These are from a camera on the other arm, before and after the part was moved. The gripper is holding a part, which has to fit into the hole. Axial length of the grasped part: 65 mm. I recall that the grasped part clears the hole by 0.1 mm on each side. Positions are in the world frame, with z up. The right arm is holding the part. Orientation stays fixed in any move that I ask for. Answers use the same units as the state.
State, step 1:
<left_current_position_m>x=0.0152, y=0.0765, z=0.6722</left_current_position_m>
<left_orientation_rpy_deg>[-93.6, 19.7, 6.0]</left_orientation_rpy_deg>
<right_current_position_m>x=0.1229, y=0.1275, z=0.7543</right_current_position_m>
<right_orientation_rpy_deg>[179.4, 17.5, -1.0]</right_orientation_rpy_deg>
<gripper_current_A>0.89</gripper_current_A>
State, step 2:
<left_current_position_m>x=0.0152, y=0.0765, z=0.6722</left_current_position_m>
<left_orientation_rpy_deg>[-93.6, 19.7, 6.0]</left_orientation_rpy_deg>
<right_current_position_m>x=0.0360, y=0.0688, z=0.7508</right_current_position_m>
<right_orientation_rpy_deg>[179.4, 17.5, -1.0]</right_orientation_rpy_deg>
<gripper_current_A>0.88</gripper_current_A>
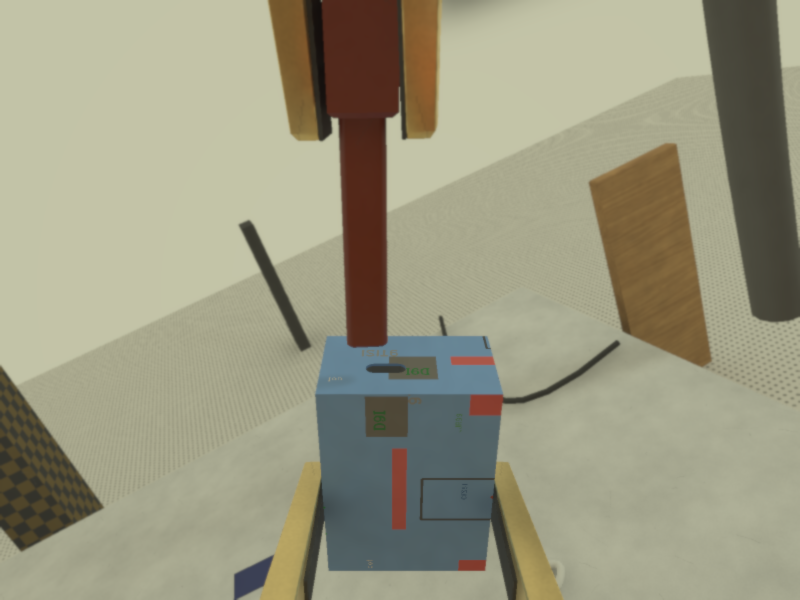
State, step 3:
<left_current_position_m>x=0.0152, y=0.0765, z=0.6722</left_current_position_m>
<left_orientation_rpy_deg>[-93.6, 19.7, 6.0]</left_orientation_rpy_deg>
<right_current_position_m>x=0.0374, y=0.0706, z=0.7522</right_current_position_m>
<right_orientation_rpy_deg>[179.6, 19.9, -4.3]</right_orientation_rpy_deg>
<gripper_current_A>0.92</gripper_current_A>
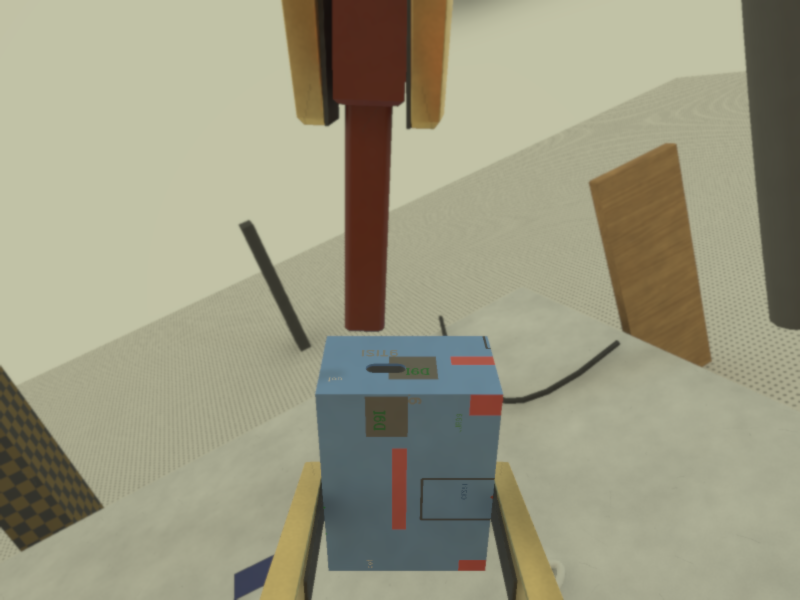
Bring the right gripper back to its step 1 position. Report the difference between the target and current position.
x=0.0855, y=0.0569, z=0.0021
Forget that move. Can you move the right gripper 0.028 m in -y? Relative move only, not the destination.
x=0.0000, y=-0.0280, z=0.0000
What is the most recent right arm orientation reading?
[179.6, 19.9, -4.3]
